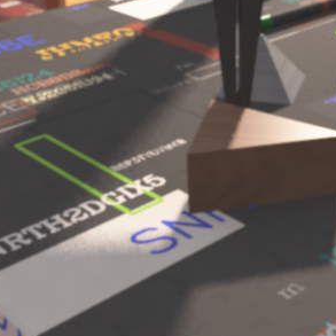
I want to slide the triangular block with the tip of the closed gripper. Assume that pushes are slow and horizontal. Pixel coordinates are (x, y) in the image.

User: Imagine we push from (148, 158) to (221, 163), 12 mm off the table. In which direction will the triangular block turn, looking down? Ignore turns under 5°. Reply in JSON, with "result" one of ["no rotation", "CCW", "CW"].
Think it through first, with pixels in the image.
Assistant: In the image, it goes mostly right.
The center of mass is at (248, 157). Projected to the push's height, it's at (247, 166).
The push's line passes through the center of mass.
Pushing right, through the center of mass, slides it with almost no turn.
Answer: {"result": "no rotation"}
